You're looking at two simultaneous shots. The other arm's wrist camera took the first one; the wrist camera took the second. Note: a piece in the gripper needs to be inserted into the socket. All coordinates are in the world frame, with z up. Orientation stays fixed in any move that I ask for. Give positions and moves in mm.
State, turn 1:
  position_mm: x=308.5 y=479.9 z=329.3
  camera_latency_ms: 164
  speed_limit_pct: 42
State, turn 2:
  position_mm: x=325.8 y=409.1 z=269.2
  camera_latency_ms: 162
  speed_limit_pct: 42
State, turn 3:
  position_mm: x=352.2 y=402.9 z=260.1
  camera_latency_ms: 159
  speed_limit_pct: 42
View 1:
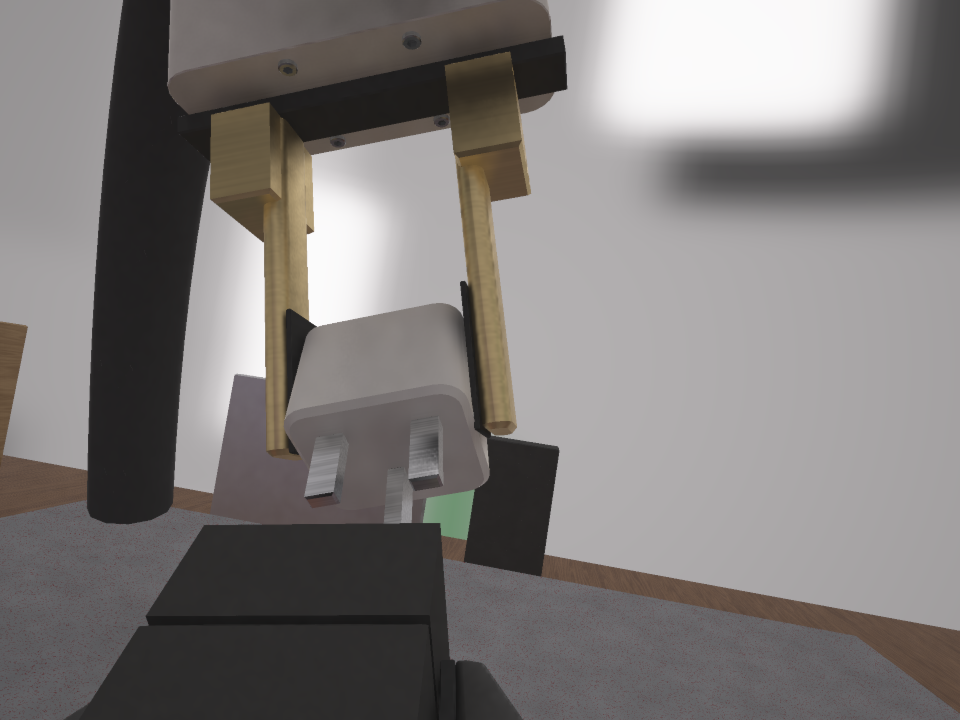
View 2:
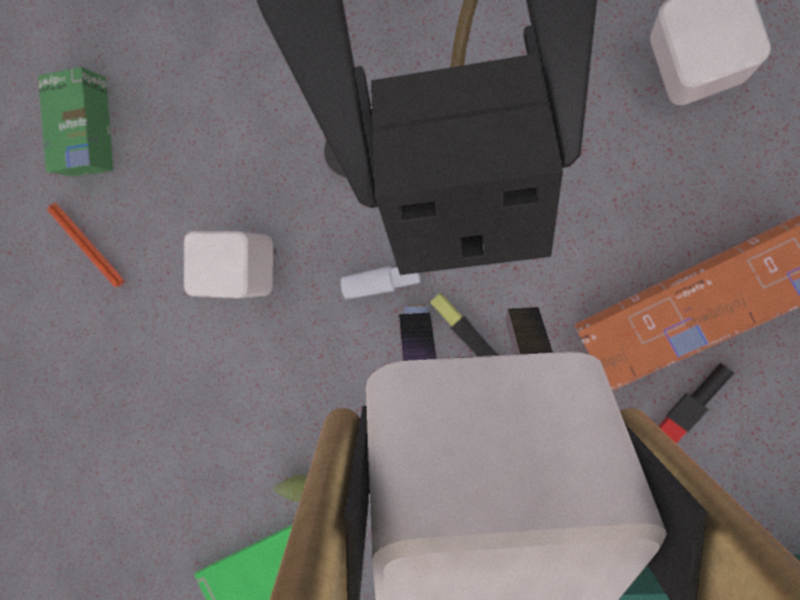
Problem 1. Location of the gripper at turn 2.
x=325.8 y=409.1 z=269.2
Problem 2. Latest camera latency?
159 ms
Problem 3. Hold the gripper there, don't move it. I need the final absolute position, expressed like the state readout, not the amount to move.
x=352.2 y=402.9 z=260.1
